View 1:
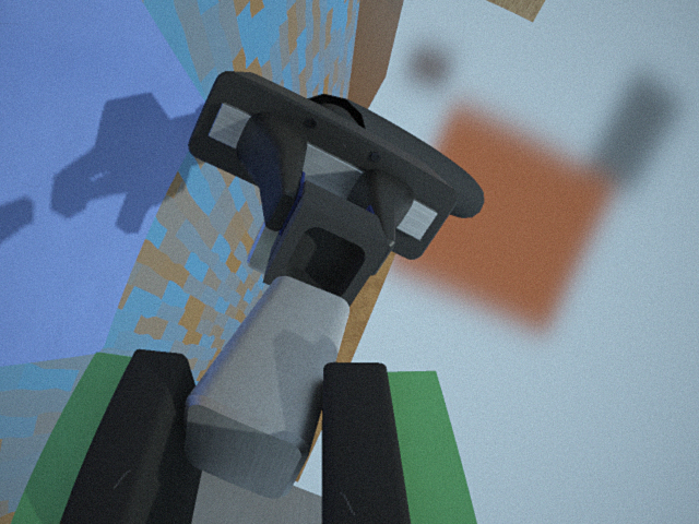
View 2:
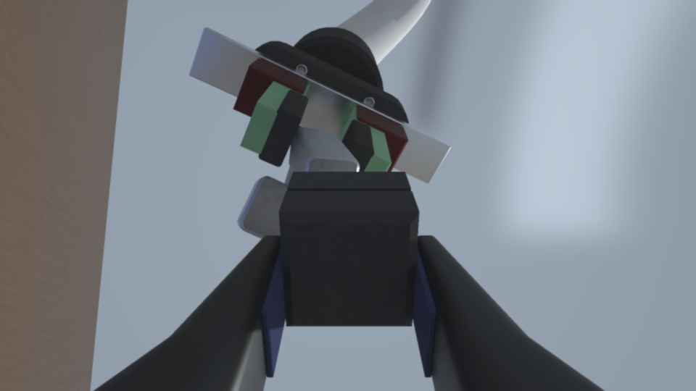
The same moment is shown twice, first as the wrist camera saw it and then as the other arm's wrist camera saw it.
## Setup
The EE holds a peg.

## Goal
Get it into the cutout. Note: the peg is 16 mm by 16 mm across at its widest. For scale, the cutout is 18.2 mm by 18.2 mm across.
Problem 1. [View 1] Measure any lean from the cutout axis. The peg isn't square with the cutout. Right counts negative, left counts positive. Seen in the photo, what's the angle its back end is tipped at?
12°

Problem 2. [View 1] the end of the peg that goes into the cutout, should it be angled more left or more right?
left

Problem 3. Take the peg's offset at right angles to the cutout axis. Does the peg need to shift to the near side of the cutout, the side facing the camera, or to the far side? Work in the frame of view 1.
far

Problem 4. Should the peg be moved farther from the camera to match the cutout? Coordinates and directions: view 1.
Yes

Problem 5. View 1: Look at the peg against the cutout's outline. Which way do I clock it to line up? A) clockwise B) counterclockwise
A

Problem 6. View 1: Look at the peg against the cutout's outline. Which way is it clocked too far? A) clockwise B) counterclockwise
B

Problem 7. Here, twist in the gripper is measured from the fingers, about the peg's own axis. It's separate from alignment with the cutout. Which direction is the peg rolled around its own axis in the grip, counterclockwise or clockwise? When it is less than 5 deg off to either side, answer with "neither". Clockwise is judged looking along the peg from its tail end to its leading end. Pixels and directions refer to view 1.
Clockwise

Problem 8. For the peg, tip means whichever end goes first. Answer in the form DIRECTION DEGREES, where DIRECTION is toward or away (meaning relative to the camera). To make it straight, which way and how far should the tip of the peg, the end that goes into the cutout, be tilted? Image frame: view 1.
toward 6
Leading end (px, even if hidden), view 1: (303, 318)
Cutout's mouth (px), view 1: (324, 264)
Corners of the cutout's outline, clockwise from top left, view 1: (309, 222), (371, 251), (338, 302), (279, 277)
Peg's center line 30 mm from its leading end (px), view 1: (252, 425)
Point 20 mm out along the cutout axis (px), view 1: (325, 307)
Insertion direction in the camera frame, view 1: [-0.07, -0.47, 0.88]
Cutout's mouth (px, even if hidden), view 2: (349, 222)
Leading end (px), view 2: (331, 183)
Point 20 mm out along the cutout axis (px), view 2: (349, 191)
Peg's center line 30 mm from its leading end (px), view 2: (314, 154)
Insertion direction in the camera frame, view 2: [0.00, 0.38, -0.93]
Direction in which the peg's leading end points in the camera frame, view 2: [0.23, 0.37, -0.90]
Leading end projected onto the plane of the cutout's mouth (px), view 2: (326, 222)
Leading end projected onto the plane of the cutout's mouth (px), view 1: (307, 256)
